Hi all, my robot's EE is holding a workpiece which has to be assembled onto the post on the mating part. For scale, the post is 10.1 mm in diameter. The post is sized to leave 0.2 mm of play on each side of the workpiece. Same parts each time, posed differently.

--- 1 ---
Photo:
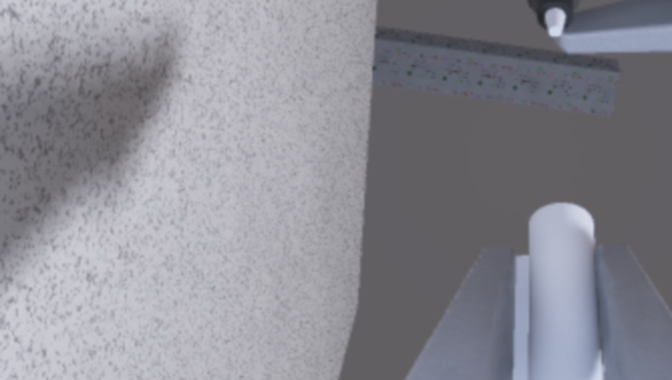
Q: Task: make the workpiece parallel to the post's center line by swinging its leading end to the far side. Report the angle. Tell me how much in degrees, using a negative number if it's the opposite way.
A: 0

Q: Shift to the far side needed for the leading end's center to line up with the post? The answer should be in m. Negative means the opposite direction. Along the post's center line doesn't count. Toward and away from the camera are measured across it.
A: 0.0000

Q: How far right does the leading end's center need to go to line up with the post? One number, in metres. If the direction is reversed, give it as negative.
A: 0.0000

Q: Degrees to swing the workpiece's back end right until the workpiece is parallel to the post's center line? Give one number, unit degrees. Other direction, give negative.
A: 0
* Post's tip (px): (555, 31)

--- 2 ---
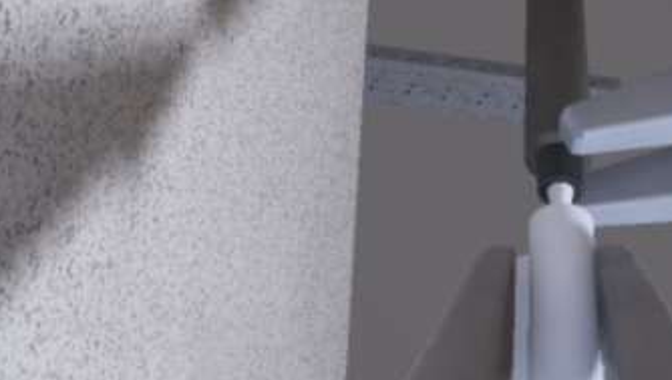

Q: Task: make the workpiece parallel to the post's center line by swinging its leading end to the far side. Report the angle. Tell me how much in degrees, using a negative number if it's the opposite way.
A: 0

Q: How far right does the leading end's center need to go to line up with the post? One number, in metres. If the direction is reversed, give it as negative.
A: 0.0000

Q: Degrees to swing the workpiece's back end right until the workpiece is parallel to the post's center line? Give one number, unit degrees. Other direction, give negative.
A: 0
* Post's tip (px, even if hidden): (560, 214)

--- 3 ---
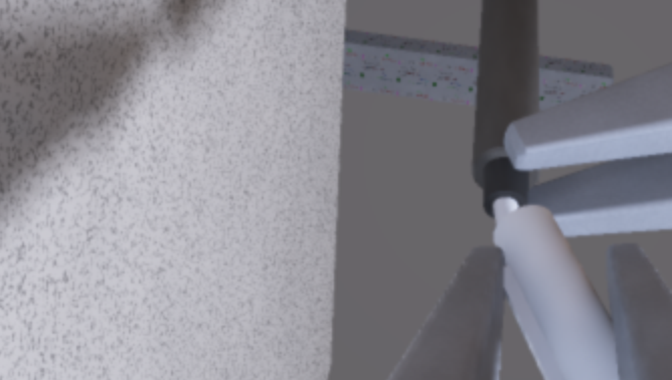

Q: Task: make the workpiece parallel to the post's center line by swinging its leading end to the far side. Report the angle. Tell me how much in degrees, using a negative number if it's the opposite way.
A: -3

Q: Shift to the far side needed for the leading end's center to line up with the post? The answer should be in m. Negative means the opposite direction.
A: 0.0046

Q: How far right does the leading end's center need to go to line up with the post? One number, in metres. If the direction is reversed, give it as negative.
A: -0.0036

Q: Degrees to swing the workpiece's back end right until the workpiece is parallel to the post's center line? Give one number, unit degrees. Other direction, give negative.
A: -21
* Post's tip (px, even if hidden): (504, 229)

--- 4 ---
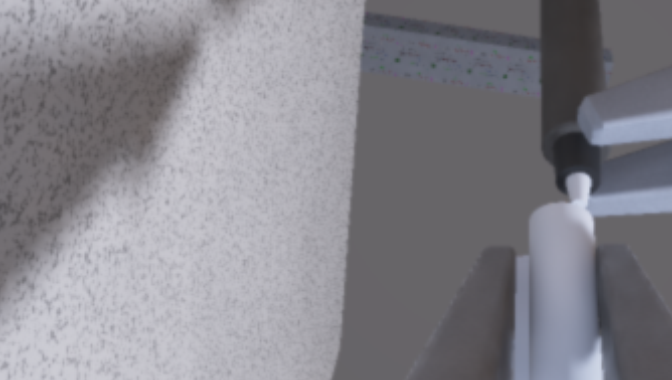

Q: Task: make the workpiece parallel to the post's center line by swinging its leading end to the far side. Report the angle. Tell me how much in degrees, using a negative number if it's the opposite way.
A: 2

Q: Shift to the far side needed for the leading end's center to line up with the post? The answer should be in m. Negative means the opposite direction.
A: 0.0000

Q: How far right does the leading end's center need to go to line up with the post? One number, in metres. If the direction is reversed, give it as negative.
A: 0.0037

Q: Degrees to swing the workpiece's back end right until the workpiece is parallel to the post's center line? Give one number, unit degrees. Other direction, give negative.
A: 0
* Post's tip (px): (579, 204)
